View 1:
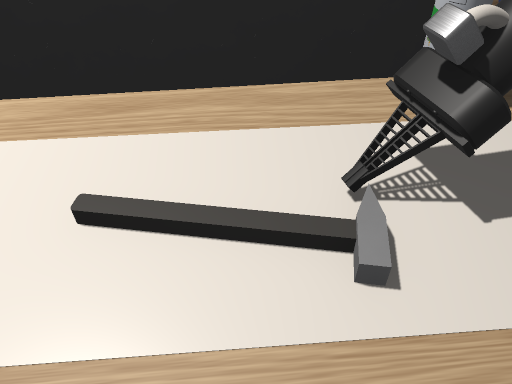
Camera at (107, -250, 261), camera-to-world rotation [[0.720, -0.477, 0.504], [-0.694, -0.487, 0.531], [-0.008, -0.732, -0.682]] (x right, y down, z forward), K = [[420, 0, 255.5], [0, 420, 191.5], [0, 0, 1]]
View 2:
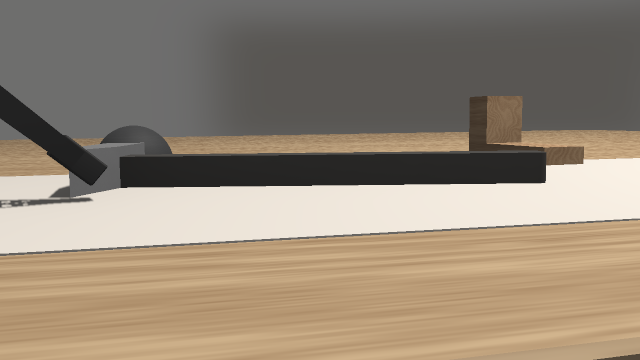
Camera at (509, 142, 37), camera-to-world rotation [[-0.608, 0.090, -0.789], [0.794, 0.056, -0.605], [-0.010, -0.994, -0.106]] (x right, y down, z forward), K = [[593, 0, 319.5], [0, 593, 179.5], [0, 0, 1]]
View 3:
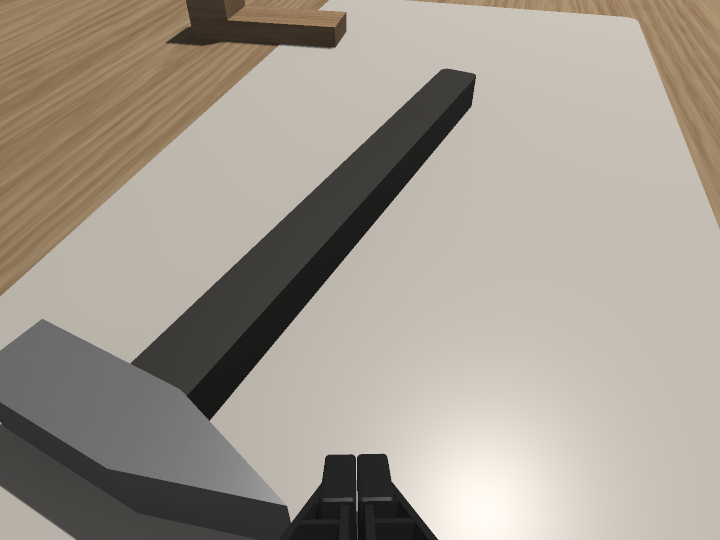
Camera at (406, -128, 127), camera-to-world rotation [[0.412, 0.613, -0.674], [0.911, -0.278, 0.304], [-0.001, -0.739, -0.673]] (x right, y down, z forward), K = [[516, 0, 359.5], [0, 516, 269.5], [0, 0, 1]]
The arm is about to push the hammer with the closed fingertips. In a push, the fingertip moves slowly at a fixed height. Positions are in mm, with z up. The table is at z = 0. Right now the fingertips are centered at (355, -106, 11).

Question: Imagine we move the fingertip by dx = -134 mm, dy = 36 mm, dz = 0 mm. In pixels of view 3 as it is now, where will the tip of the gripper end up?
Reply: (306, 166)

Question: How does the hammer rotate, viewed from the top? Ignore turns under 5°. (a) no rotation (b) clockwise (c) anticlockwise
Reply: c

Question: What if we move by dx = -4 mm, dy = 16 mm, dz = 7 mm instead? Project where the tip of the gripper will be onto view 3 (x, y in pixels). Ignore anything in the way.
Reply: (413, 421)

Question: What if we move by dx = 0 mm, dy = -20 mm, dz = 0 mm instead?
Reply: (271, 516)

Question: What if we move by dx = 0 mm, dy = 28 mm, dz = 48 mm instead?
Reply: (492, 297)
